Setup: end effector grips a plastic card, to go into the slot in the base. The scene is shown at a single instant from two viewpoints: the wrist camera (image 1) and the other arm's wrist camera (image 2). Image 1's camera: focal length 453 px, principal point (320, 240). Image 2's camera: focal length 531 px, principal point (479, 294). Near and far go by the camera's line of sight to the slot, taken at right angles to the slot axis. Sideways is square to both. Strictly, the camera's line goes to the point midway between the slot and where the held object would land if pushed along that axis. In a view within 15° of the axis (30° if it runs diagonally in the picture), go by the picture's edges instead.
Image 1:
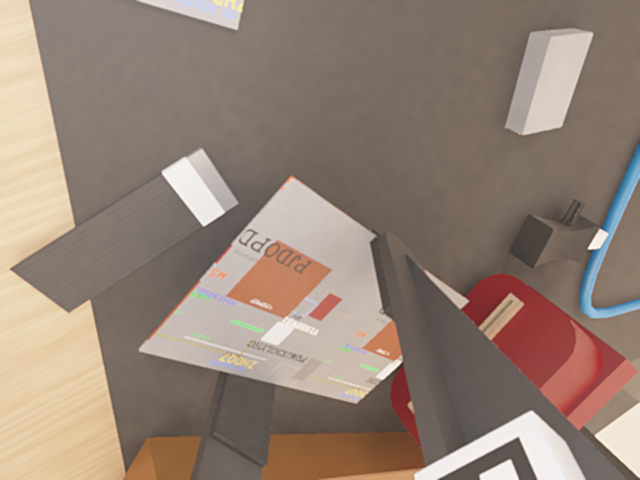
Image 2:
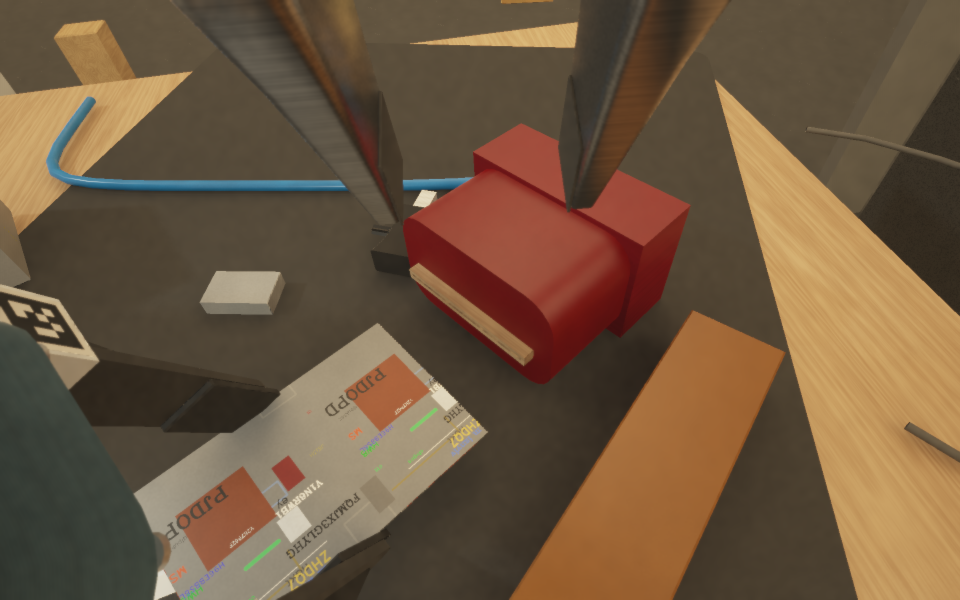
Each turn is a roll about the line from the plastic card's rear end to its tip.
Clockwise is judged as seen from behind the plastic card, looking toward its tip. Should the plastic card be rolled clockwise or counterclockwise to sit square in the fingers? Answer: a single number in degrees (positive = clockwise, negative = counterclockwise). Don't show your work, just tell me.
+9
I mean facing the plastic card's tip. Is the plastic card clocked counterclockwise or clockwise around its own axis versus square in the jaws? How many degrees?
9° clockwise
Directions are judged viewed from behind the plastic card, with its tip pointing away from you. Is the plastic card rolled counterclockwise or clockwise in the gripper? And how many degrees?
9° counterclockwise
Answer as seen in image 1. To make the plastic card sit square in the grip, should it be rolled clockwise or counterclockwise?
Clockwise
